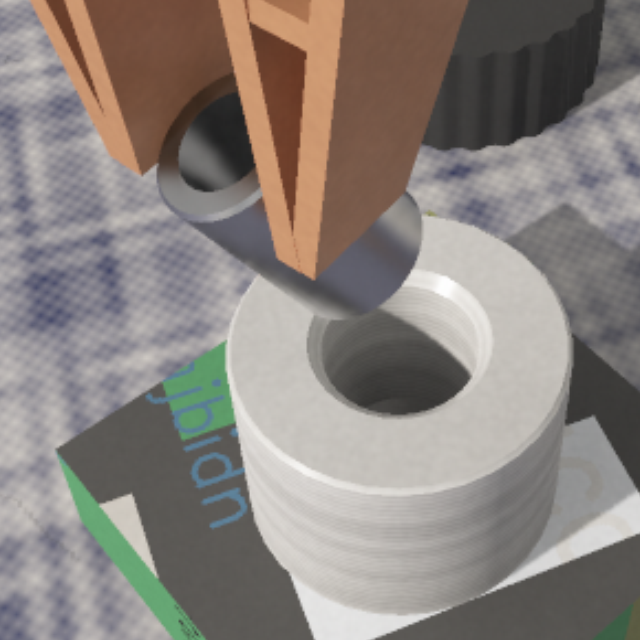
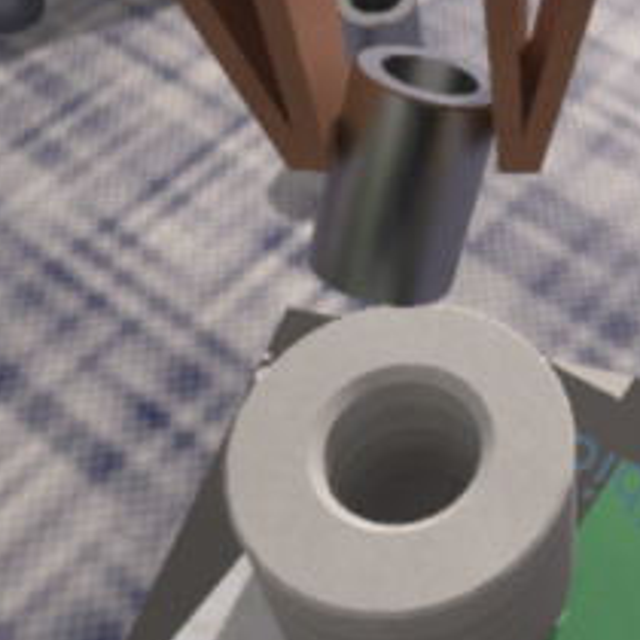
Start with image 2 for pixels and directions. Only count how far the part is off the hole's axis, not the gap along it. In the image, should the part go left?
Yes

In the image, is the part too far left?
No

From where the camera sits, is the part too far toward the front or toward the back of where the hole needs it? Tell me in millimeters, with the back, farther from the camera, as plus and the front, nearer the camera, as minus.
+5.1 mm

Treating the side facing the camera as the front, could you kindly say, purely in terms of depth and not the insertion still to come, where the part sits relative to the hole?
Behind it

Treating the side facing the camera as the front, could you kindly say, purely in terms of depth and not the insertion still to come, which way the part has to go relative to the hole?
Toward the front

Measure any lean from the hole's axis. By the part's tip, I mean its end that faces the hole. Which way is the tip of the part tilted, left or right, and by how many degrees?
Left, 22.2 degrees

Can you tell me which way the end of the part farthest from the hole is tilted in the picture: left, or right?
Right

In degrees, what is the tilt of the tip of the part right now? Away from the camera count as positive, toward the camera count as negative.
-21.1°

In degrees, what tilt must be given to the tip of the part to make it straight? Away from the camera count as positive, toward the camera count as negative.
+21.1°
